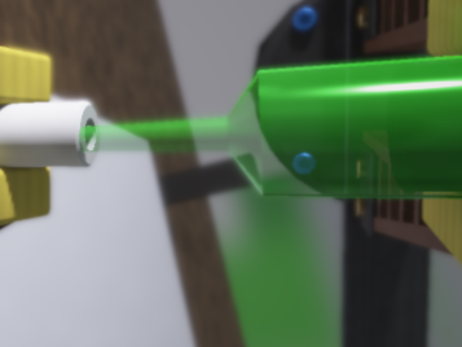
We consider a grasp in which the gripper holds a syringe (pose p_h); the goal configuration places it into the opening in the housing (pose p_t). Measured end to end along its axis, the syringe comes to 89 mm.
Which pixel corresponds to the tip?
(83, 139)
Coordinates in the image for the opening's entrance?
(90, 134)
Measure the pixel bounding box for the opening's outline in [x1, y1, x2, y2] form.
[84, 117, 95, 150]
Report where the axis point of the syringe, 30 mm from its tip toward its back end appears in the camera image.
(398, 129)
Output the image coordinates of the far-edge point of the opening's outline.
(95, 134)
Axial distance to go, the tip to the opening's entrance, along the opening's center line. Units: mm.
0.6 mm
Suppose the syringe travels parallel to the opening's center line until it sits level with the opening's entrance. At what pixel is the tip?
(78, 139)
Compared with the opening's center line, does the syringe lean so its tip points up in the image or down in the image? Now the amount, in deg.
down, 1°
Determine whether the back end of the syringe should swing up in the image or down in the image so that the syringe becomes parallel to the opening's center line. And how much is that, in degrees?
down, 1°
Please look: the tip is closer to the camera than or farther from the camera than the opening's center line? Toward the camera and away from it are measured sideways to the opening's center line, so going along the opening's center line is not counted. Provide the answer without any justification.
closer
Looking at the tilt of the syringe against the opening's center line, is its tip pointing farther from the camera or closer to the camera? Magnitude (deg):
closer, 2°
